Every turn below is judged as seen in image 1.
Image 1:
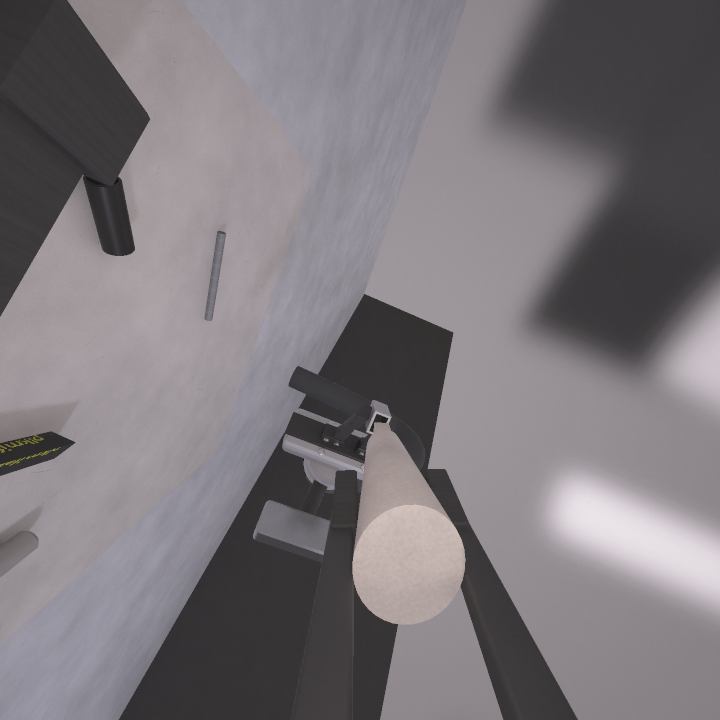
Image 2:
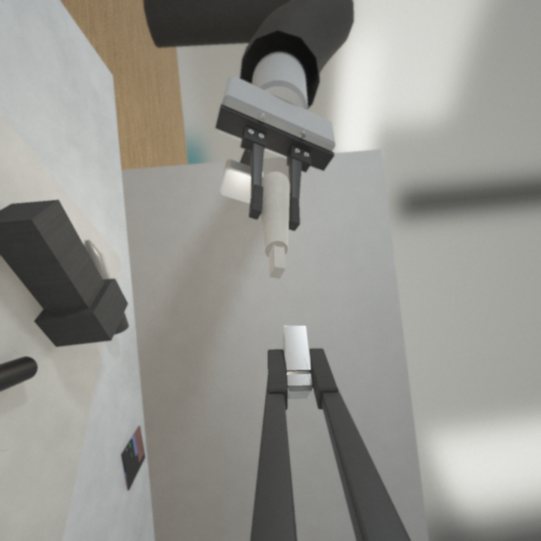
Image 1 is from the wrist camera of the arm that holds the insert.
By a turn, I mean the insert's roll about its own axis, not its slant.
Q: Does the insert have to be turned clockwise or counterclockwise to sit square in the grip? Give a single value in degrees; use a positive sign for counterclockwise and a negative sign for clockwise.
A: +5
